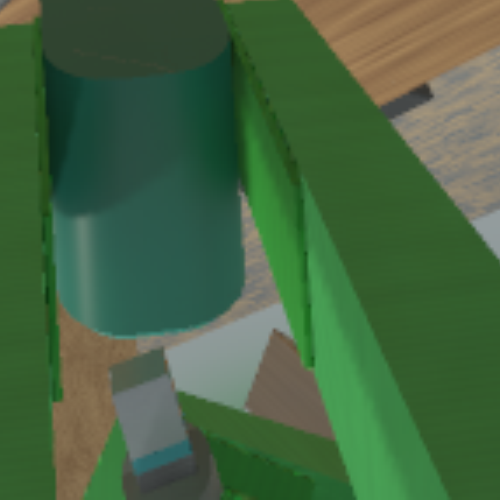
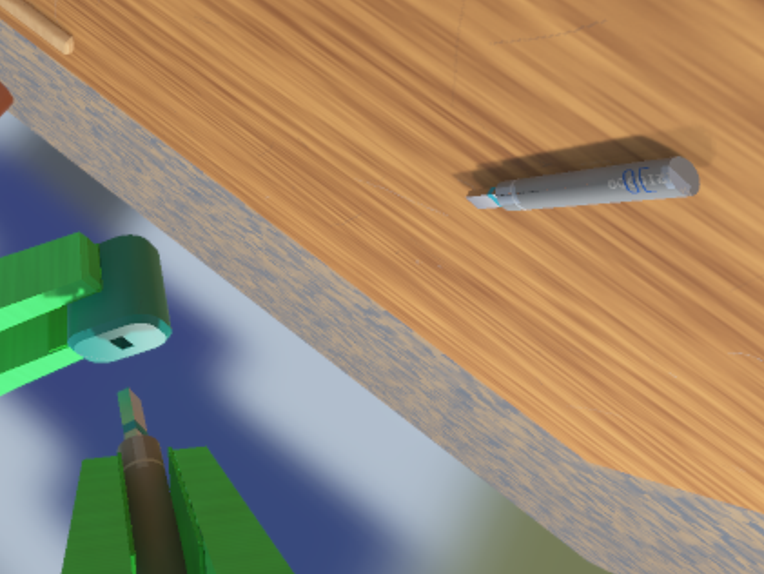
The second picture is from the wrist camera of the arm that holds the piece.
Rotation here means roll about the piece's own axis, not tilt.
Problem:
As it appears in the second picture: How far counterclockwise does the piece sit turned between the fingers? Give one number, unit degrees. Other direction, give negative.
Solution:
28
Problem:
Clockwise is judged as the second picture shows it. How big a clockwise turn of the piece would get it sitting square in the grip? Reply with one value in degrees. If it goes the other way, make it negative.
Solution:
28
